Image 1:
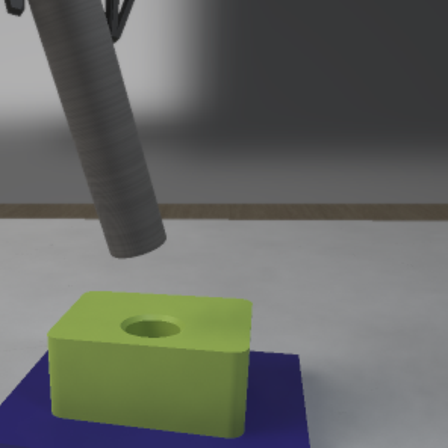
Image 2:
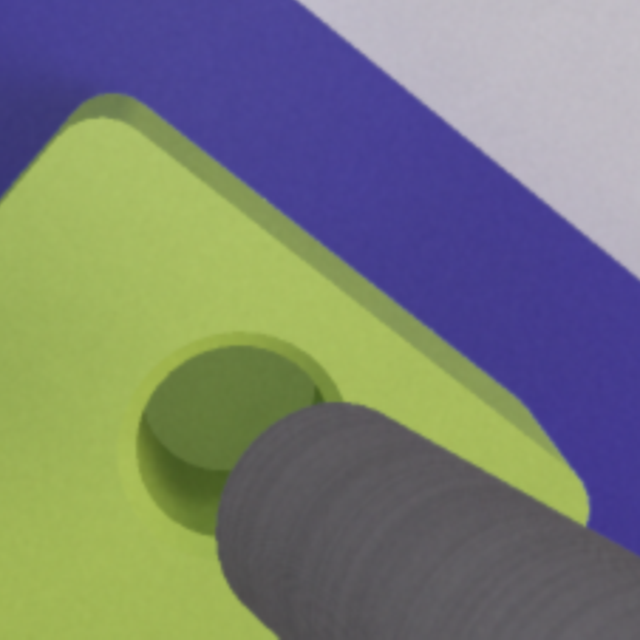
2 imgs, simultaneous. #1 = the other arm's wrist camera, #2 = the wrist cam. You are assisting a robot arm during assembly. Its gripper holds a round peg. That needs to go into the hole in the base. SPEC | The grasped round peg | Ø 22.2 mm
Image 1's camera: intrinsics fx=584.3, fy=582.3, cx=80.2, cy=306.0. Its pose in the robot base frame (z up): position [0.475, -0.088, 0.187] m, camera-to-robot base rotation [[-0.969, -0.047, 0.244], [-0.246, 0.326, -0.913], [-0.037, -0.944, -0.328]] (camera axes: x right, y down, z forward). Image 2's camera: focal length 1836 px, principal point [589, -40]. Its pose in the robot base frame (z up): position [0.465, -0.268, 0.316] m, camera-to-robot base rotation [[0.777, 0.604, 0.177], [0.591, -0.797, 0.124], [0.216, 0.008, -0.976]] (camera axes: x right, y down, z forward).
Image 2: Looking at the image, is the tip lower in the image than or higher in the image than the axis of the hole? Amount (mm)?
2.1 mm higher
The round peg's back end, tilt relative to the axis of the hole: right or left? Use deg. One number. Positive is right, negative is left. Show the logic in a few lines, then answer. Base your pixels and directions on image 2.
Tip at [325, 515]
30 mm back along its center line: [459, 613]
If it were straight, that would be at [353, 627]
The difference has a component of 108.2 px right
At about 12.1 px/mm, that's 108.2 / 12.1 = 8.9 mm
Its back end leans asin(8.9 / 30) = 17° that way, so its tip points left
Answer: +17
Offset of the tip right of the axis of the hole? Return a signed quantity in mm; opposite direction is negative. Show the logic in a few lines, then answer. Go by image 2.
Tip at [325, 515], hole at [235, 446]
Gap along the axis ≈ 35.0 mm
Pushed straight in, it lands at [302, 424]
Its miss has a component of 67.3 px right
Scale that way ≈ 8.76 px/mm
Offset = 67.3 / 8.76 = 7.7 mm
Answer: +7.7
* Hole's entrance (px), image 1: [152, 325]
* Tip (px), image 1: [138, 244]
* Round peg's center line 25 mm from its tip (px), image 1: [119, 183]
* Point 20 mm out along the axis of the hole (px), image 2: [240, 497]
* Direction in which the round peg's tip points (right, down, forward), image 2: [-0.50, -0.01, 0.87]
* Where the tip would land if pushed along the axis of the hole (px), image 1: [138, 330]
